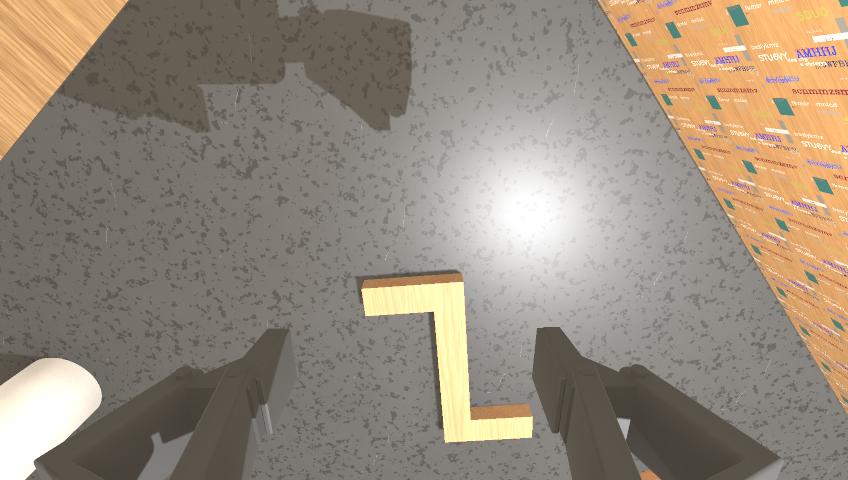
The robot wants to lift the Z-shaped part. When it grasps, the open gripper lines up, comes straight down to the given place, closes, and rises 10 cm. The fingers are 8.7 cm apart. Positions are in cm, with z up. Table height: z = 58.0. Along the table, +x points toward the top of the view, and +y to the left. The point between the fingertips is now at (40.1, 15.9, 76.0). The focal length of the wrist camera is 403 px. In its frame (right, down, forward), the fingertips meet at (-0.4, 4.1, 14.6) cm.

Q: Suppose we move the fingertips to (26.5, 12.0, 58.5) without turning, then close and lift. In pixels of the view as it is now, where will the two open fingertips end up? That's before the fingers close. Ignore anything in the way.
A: (415, 358) and (514, 358)

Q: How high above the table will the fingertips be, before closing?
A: 0.5 cm

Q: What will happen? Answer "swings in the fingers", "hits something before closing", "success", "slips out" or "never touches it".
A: success

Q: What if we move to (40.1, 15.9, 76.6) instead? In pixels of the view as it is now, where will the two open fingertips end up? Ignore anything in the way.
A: (288, 365) and (538, 364)

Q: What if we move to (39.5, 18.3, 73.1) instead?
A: (261, 324) and (461, 323)

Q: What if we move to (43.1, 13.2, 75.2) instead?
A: (366, 269) and (613, 267)

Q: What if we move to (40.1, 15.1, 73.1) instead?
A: (331, 313) and (535, 311)
